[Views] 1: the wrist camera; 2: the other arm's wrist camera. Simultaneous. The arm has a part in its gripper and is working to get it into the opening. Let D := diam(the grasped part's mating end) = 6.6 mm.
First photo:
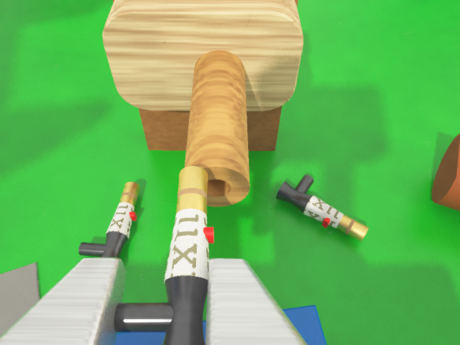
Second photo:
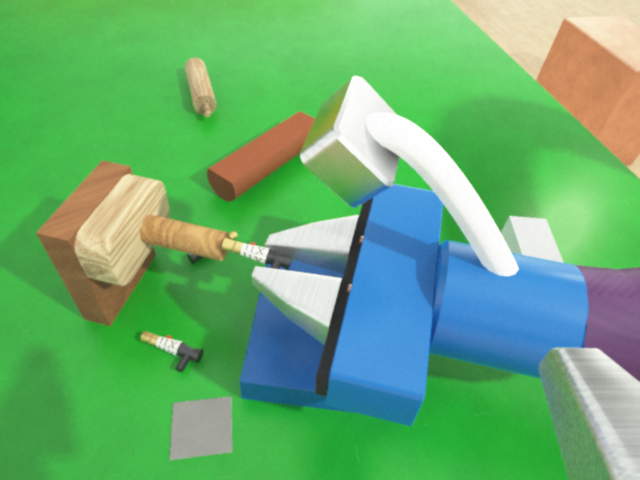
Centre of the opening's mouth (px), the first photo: (216, 188)
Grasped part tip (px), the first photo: (193, 173)
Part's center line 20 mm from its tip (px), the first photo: (189, 254)
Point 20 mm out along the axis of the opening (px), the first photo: (214, 260)
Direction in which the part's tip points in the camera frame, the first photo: [-0.01, -0.83, 0.55]
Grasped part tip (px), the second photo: (223, 243)
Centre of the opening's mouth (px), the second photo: (224, 246)
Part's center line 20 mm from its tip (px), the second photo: (257, 253)
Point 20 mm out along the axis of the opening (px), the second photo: (257, 254)
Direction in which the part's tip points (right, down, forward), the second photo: [-0.96, -0.28, 0.03]
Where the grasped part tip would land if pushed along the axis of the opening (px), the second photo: (219, 242)
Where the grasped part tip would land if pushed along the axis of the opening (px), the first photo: (194, 165)
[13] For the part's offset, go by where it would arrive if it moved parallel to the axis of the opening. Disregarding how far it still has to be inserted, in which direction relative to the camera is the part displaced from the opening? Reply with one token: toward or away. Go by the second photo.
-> toward
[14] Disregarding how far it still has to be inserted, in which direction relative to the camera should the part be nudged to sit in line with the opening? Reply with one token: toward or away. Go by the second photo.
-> away
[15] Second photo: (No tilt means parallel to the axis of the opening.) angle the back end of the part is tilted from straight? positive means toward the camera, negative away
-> -4°
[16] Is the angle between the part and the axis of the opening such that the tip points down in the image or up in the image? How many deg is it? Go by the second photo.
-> 3° up
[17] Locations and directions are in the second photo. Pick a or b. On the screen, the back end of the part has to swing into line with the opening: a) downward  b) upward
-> b
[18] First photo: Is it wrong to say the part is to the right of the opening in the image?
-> Yes
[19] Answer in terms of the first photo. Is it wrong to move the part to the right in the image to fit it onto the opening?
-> No
